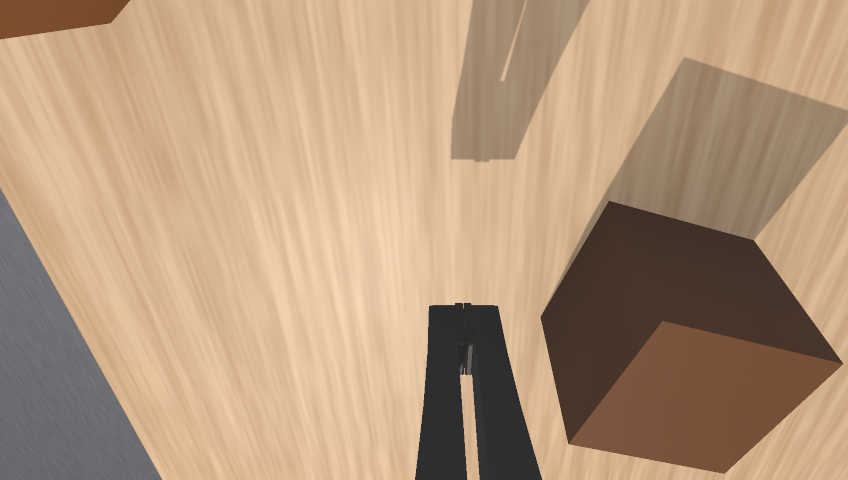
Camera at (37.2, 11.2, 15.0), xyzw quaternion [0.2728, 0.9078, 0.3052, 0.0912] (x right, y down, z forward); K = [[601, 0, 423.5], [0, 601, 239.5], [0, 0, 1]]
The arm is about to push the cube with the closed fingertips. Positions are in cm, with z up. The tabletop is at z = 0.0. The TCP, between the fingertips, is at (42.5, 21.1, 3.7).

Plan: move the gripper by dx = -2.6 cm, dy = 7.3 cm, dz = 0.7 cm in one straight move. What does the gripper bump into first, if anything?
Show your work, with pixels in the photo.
Path of the gripper's tip: (462, 317) to (665, 447)
Height above the table: 3.7 cm to 4.4 cm
After 3.2 cm, a finger hits the cube at (587, 422).
Answer: The cube
